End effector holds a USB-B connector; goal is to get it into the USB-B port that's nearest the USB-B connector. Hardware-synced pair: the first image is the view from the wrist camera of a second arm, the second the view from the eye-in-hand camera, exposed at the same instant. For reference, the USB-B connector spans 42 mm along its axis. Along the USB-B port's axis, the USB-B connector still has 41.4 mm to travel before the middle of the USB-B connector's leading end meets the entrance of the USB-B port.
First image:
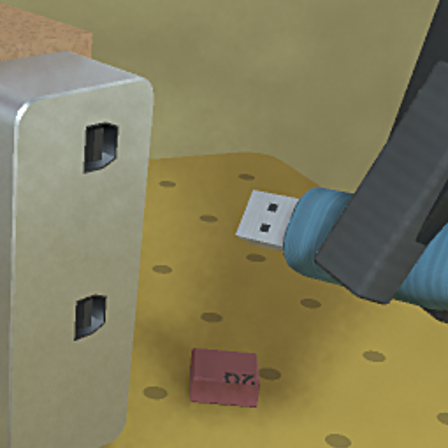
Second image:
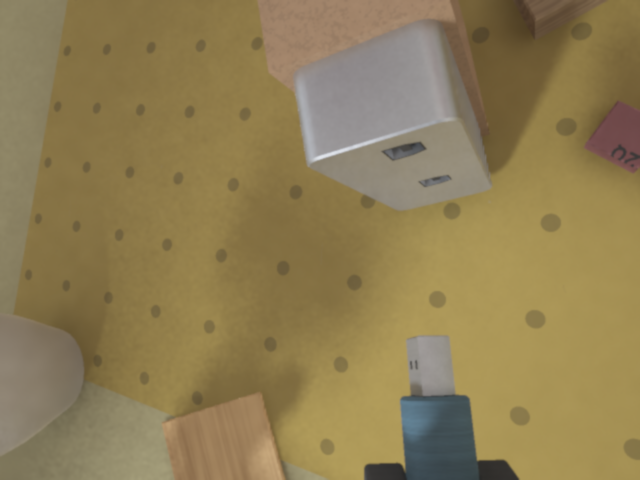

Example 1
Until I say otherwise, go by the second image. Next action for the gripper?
Swing the USB-B connector's rear end 5° to the right and 9° away from the viewer, pivoting on its tip. Roll it 32° anticlockwise, as seen from its rear end. Shift the USB-B connector 2.9 mm to the right and 0.6 mm toward the viewer. Then push it straight in.
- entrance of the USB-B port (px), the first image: (101, 146)
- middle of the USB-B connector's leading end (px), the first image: (256, 220)
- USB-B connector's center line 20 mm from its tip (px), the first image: (351, 241)
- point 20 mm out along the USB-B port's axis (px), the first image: (176, 177)
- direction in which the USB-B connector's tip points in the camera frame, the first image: [-0.65, -0.27, 0.71]
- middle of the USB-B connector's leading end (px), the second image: (427, 336)
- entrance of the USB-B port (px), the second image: (405, 150)
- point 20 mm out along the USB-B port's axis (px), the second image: (422, 236)
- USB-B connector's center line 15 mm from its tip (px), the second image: (435, 411)
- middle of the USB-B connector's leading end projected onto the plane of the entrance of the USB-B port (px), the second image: (392, 154)
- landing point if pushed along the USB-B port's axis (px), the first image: (89, 149)
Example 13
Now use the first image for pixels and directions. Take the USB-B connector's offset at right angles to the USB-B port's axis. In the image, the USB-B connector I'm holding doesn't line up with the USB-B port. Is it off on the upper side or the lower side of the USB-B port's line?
lower
